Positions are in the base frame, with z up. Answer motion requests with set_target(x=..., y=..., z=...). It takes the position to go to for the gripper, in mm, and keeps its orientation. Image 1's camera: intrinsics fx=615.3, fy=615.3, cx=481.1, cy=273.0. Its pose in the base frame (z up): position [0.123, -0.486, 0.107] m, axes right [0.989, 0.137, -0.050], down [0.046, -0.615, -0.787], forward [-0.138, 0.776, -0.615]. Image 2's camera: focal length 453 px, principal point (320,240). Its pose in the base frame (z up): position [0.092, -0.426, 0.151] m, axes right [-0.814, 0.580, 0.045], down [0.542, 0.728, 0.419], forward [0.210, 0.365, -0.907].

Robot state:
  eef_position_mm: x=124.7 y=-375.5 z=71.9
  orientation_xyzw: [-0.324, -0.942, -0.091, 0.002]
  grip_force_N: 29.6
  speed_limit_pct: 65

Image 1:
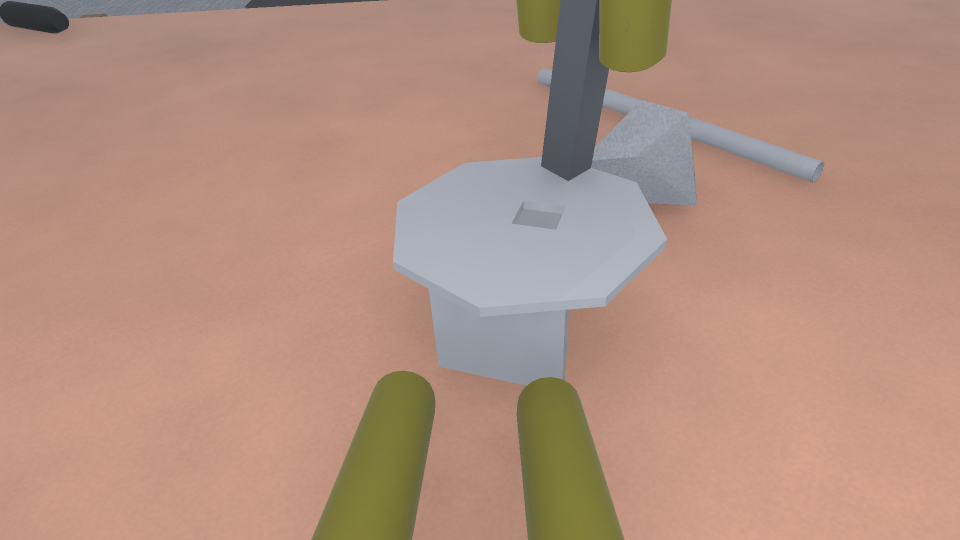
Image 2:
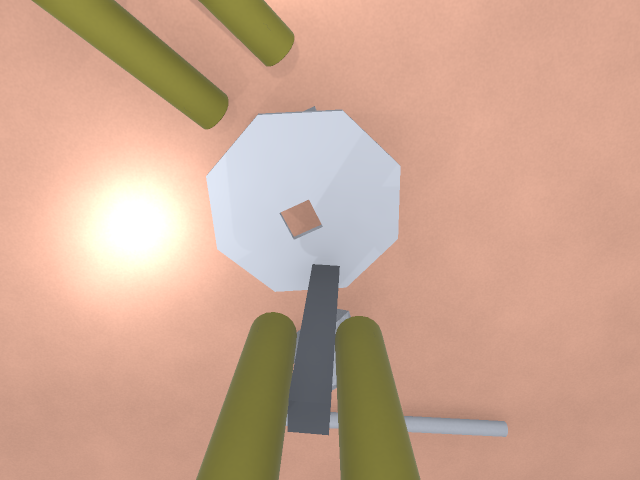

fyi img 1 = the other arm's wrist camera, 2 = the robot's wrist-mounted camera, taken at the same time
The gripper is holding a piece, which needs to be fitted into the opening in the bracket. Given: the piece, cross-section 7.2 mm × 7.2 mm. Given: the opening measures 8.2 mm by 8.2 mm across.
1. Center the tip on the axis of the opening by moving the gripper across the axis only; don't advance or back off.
set_target(x=120.4, y=-392.1, z=71.9)
